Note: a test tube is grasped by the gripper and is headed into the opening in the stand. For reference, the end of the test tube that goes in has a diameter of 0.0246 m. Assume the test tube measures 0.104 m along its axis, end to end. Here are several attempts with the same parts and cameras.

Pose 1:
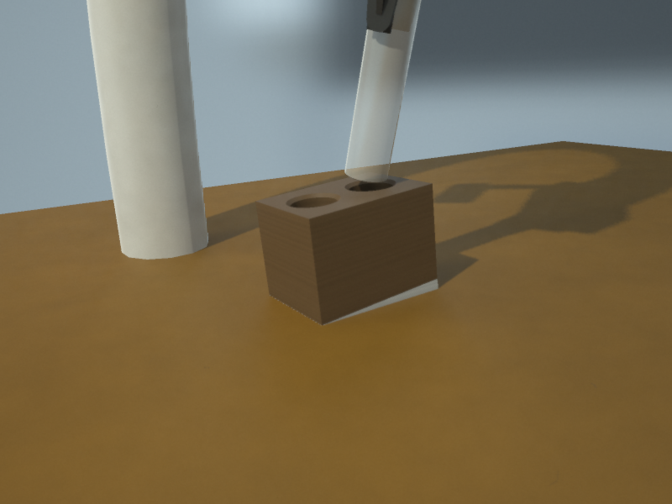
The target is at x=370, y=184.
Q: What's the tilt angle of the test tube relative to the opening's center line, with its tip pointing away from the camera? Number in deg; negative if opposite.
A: +6
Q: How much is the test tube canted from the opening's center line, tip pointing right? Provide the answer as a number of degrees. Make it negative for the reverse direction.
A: -14
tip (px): x=365, y=176
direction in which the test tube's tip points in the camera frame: [-0.15, 0.90, 0.42]

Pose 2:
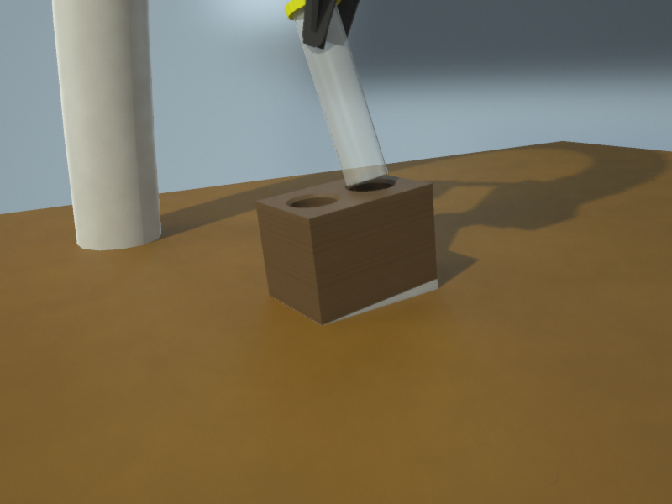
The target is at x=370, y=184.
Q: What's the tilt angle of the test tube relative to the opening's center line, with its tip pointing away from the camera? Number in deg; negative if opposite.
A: -11
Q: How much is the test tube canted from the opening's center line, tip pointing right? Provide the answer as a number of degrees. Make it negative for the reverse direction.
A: +13
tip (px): x=368, y=180
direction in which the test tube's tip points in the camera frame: [0.31, 0.94, 0.13]

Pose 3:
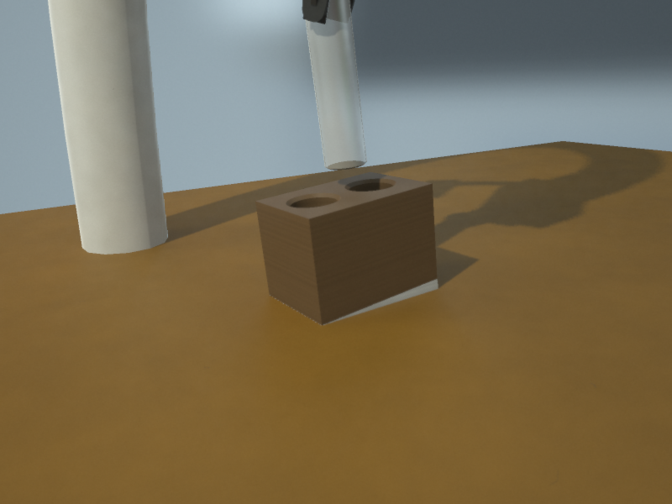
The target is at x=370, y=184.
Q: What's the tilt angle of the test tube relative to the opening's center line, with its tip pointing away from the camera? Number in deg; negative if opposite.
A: +1
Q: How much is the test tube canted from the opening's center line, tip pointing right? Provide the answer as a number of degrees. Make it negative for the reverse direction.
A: +1
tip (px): x=346, y=165
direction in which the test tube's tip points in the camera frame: [0.12, 0.93, 0.34]

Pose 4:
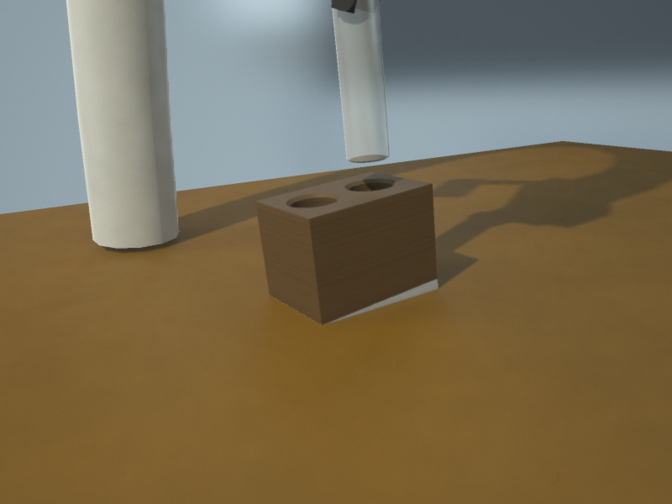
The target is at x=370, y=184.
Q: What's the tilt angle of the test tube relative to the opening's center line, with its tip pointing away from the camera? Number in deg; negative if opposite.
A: 0
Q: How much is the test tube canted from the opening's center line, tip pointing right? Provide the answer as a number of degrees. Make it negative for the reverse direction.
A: 0
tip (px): x=368, y=158
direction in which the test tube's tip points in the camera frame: [0.10, 0.94, 0.32]

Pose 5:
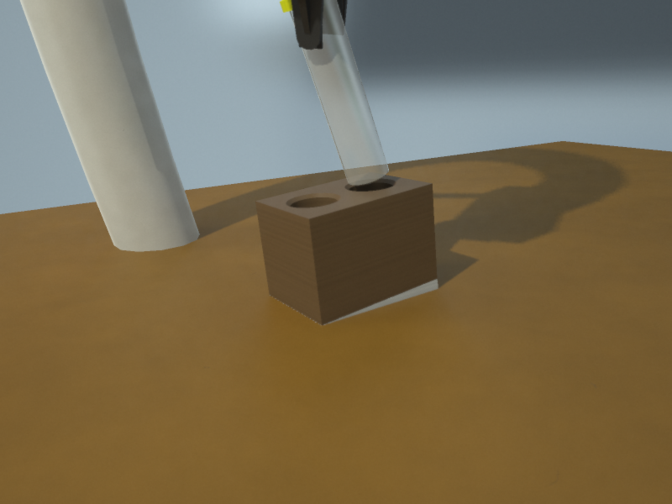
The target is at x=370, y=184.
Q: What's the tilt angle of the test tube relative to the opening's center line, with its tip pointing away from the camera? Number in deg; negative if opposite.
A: +7
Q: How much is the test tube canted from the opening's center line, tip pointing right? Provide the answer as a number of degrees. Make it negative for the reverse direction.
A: +13
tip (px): x=368, y=177
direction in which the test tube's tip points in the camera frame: [0.31, 0.86, 0.41]

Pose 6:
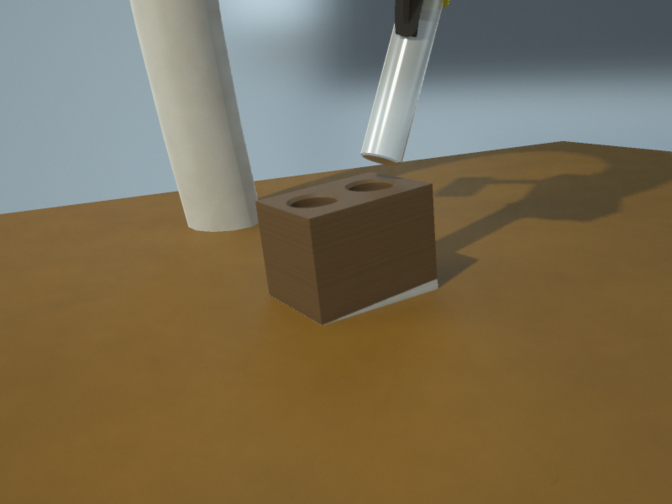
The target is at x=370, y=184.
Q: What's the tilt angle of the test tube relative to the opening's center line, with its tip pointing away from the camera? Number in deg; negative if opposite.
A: -21
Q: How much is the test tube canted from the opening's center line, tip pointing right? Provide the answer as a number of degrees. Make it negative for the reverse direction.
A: -19
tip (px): x=380, y=160
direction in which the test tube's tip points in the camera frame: [-0.25, 0.97, -0.01]

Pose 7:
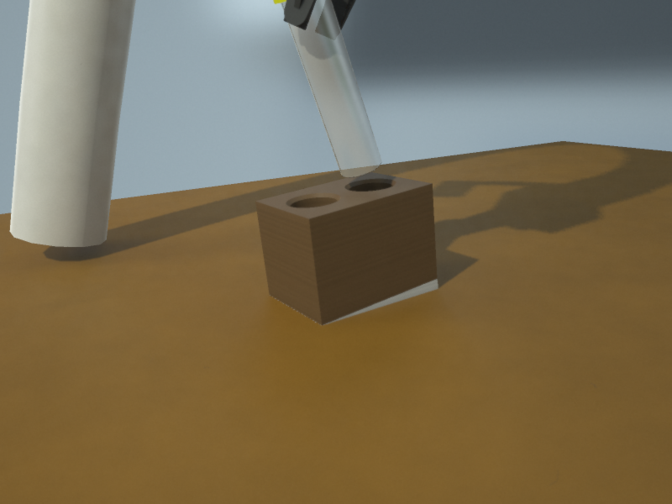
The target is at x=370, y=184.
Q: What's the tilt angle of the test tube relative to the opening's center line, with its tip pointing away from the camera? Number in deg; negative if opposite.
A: +9
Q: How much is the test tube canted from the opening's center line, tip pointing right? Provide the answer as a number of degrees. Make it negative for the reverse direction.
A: +13
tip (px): x=361, y=168
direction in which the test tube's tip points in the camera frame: [0.31, 0.84, 0.44]

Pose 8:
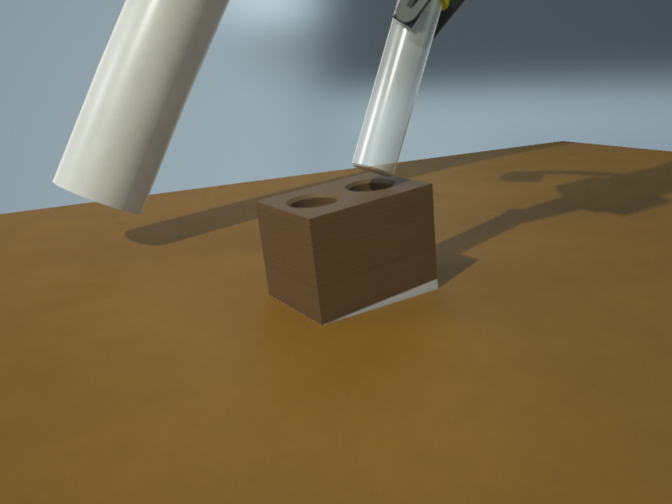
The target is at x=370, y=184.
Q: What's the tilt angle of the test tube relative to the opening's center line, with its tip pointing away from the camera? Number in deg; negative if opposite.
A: -18
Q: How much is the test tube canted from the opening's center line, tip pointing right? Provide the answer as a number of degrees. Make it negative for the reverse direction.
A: -21
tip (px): x=372, y=170
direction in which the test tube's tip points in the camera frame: [-0.27, 0.96, 0.04]
